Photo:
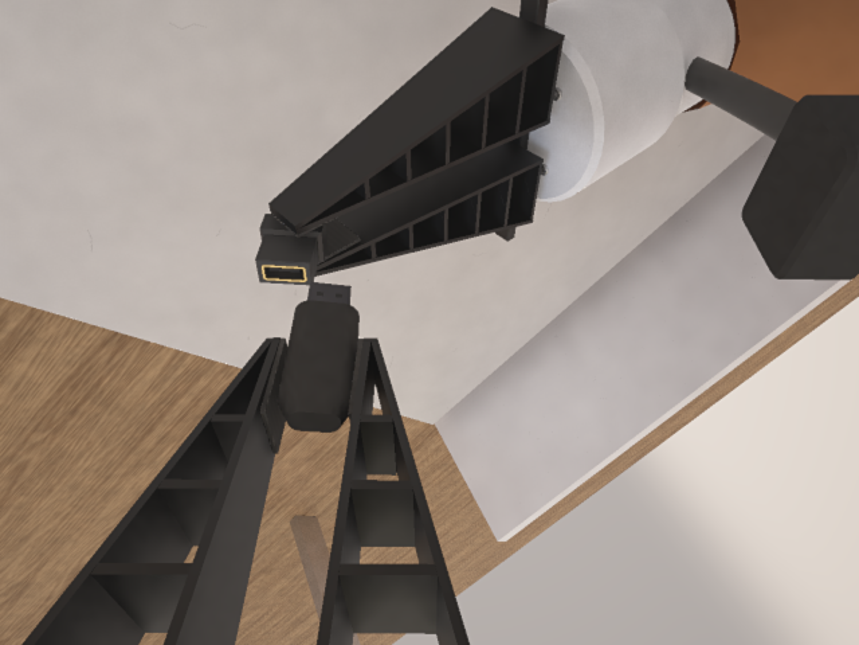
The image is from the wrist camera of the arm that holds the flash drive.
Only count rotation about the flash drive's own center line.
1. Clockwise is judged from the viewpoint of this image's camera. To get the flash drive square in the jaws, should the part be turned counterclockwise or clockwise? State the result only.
counterclockwise
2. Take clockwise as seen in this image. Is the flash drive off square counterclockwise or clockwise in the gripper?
clockwise
